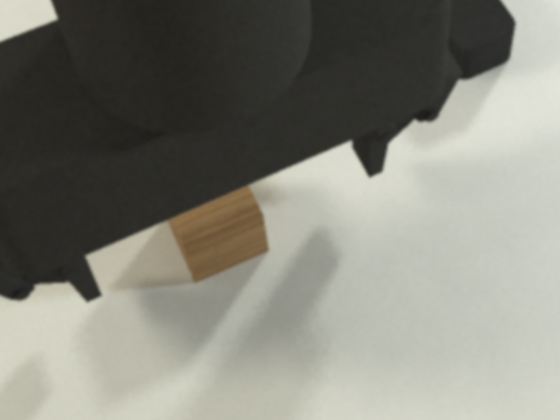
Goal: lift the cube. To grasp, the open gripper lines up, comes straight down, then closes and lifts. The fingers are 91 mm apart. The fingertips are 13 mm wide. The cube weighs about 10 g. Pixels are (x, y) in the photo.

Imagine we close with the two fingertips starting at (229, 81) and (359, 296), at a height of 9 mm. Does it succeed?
No
